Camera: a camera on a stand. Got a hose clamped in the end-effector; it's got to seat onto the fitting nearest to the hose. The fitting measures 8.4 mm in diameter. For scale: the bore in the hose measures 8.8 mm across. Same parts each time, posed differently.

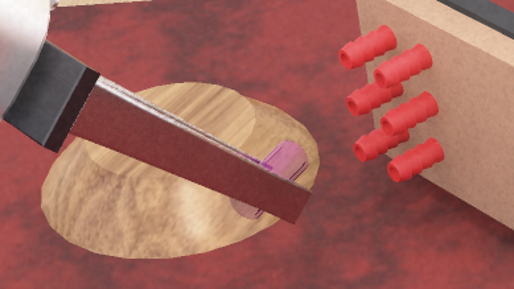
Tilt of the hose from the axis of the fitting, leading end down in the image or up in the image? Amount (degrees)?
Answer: 13° up

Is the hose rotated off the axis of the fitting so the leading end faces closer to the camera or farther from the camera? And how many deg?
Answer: 15° farther

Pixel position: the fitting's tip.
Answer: (352, 106)

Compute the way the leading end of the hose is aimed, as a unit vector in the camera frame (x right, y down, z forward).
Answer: [0.49, -0.59, 0.64]

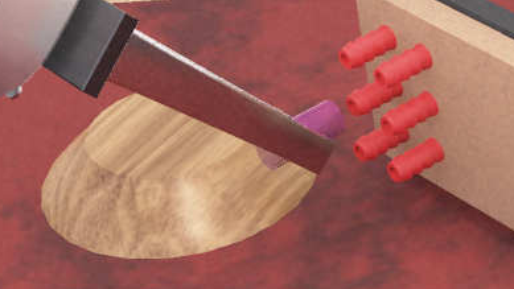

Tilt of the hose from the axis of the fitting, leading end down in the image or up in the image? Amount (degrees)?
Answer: 0°

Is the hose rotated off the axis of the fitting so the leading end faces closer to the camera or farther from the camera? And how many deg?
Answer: 0°

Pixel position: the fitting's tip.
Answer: (352, 106)

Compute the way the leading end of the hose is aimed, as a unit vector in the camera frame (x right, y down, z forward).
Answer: [0.75, -0.46, 0.47]
